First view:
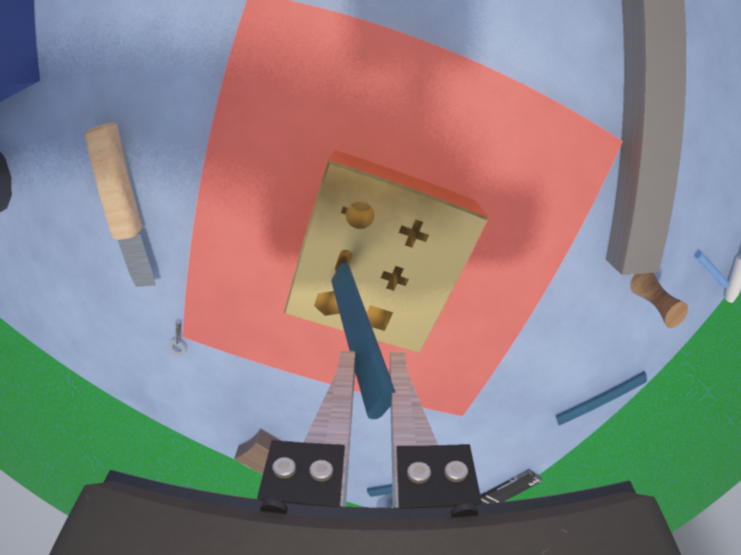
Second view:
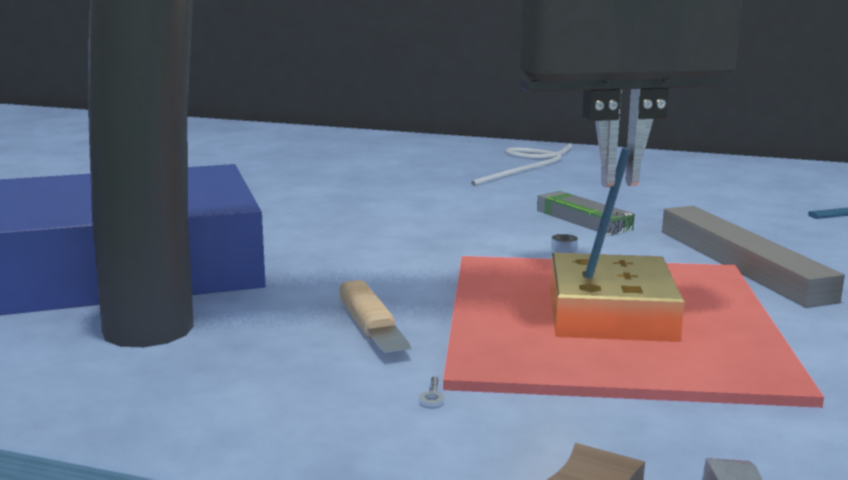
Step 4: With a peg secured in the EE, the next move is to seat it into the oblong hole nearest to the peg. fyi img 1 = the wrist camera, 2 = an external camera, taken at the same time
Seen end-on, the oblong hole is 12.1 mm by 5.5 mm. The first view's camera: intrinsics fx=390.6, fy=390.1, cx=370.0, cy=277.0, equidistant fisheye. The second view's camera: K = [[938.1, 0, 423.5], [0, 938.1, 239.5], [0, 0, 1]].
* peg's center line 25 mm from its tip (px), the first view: [350, 305]
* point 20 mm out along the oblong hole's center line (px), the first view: [338, 285]
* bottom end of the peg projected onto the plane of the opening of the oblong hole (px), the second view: [588, 277]
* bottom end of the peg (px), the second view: [588, 275]
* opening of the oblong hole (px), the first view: [343, 262]
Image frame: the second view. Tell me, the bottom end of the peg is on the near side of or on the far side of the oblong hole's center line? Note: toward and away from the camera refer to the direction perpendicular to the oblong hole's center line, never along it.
near side
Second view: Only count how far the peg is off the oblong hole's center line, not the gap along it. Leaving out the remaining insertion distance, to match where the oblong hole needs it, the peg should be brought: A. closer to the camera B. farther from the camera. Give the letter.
B
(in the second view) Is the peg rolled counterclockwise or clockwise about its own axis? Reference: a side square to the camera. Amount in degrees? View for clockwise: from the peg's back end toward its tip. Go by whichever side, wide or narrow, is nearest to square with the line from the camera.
4° clockwise
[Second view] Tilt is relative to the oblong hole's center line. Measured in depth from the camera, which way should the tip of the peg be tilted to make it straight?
Away from the camera
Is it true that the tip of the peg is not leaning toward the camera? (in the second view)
No
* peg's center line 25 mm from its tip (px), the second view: [600, 235]
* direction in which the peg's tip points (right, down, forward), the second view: [-0.23, 0.94, 0.25]
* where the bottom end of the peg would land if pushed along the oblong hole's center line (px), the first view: [340, 273]
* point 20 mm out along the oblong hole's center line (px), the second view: [589, 242]
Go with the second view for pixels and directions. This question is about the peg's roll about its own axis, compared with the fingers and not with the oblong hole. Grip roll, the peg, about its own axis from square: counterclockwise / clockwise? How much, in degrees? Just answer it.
32° clockwise
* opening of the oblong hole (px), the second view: [587, 274]
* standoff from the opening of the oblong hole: 1.1 mm
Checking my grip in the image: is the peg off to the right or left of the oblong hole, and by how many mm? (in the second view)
Right, 1.0 mm
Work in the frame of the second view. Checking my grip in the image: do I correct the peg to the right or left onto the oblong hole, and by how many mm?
Left, 1.0 mm
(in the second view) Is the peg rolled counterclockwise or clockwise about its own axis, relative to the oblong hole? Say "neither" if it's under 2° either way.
clockwise
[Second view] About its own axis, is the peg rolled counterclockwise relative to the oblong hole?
no
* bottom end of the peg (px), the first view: [340, 274]
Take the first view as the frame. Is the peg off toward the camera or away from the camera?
away from the camera
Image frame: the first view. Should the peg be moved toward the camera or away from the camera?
toward the camera
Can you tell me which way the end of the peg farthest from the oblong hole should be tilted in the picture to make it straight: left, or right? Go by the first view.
Left
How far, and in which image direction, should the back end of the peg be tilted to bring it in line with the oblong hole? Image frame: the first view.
13° to the left
